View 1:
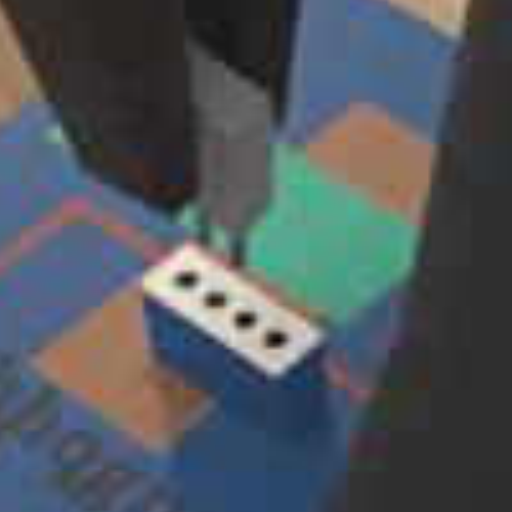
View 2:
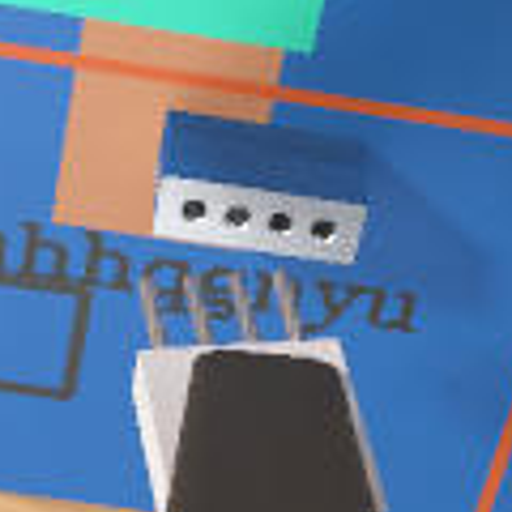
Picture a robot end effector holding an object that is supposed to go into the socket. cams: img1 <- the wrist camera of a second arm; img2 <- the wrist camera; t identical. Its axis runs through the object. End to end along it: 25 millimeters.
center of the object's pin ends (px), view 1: x=188, y=227
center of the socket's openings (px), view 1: x=230, y=309
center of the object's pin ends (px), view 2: x=213, y=278
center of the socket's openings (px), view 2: x=259, y=221
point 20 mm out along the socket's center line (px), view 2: x=259, y=384
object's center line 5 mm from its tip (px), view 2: x=225, y=326
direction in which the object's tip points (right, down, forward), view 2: [-0.19, -0.71, 0.67]
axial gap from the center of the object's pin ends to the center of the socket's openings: 7.9 mm
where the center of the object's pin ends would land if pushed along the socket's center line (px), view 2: x=215, y=217
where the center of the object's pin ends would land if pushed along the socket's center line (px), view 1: x=198, y=292

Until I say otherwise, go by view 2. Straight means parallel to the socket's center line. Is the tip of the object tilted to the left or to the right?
The tip is tilted to the left.

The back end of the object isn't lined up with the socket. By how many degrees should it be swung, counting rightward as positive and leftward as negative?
-11°

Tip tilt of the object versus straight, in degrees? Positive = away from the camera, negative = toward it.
-9°

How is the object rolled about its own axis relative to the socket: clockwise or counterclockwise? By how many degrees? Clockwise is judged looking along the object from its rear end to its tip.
counterclockwise, 3°

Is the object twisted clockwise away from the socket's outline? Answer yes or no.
No

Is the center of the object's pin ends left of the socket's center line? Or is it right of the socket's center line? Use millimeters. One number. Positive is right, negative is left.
-3.5

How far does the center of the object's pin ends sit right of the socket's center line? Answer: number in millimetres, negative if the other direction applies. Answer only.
-3.5

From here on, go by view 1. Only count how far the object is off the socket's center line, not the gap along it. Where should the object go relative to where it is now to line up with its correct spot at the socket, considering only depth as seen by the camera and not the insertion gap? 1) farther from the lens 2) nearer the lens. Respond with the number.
2

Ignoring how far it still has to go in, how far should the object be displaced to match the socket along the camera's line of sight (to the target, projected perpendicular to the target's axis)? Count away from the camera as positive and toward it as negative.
-2.5 mm

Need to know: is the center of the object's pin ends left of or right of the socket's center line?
left

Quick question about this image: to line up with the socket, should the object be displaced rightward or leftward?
It should be displaced rightward.
